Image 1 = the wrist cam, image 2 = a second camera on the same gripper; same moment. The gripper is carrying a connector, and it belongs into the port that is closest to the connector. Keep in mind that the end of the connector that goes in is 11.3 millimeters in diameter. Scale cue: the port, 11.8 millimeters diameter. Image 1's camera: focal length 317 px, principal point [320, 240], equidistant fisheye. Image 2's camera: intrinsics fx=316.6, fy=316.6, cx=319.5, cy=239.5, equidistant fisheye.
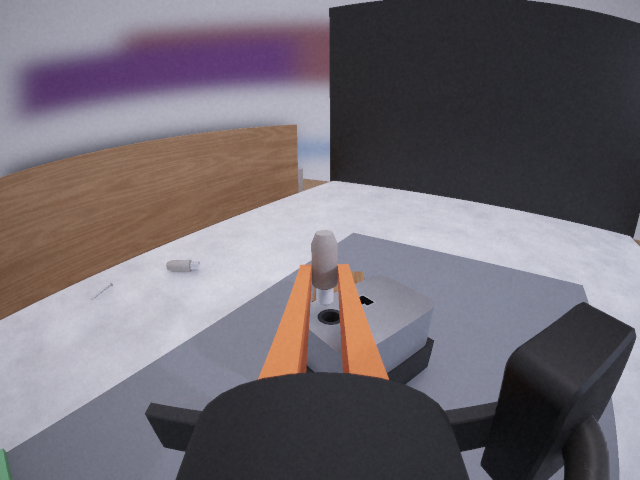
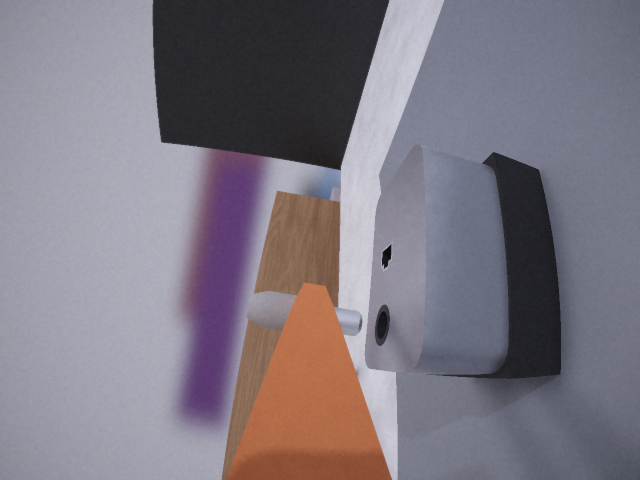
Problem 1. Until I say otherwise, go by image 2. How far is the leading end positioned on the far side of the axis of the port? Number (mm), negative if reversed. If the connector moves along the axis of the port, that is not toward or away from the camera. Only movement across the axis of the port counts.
7

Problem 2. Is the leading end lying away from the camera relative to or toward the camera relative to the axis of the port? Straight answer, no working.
Away
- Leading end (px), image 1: [324, 302]
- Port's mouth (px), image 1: [330, 316]
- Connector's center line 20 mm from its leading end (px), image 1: [324, 274]
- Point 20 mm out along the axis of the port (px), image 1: [331, 290]
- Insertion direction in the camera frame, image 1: [0.01, 0.93, 0.38]
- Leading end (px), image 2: [360, 323]
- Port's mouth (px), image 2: [382, 325]
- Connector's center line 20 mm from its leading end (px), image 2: [314, 317]
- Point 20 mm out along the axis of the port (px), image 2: [335, 319]
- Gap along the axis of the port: 8 mm
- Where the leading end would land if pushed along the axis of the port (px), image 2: [376, 325]
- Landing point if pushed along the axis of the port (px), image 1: [324, 311]

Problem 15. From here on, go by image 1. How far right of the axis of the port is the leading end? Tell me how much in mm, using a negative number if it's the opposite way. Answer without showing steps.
-4

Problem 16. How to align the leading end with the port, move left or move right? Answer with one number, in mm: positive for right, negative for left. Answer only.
4

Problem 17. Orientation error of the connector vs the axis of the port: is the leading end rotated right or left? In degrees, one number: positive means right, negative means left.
1
